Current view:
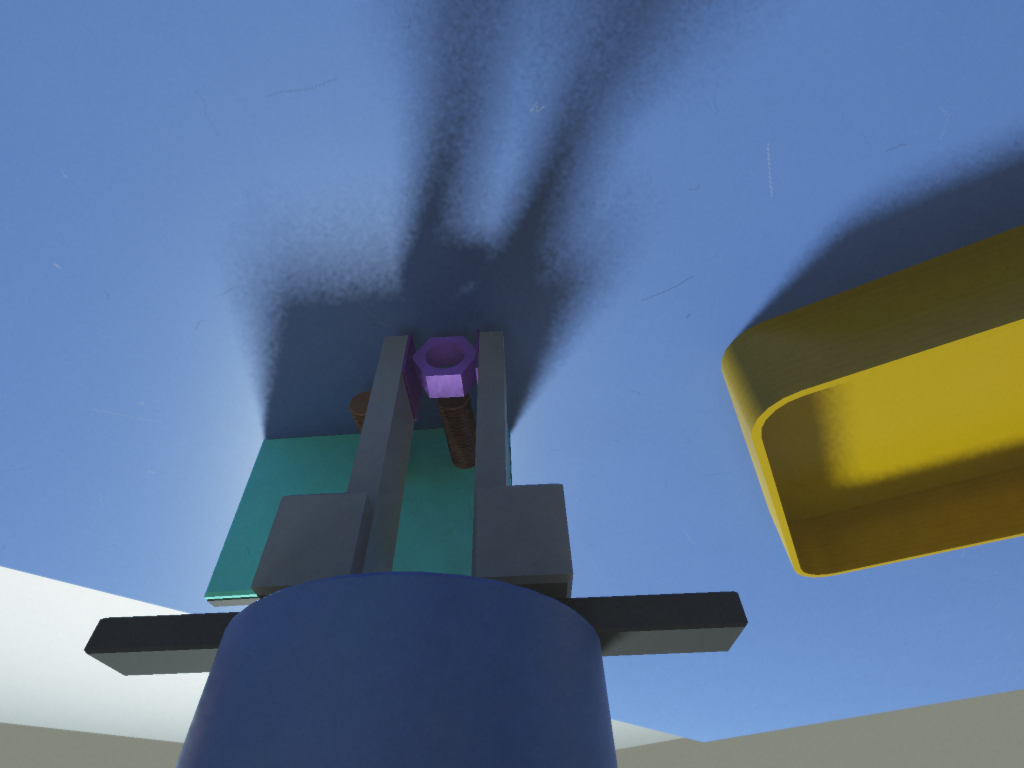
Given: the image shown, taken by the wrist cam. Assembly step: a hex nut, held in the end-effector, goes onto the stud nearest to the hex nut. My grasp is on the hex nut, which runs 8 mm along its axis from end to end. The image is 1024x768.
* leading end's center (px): (449, 377)
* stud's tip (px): (453, 396)
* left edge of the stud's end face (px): (437, 399)
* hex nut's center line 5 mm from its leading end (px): (446, 364)
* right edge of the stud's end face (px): (469, 393)
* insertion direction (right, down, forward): [0.06, 0.69, 0.72]
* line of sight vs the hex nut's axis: 48°
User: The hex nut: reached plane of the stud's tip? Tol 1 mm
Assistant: no
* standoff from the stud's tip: 8.0 mm
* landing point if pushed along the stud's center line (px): (453, 396)
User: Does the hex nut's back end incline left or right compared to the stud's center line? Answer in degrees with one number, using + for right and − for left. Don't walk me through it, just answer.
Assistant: 2
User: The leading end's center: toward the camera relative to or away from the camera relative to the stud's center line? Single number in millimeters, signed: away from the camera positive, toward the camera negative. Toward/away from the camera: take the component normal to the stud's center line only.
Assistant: -0.1
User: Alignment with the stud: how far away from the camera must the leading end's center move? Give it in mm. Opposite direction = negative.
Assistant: 0.1
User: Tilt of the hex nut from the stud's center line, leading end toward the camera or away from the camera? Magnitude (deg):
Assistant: toward, 2°
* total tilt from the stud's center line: 3°
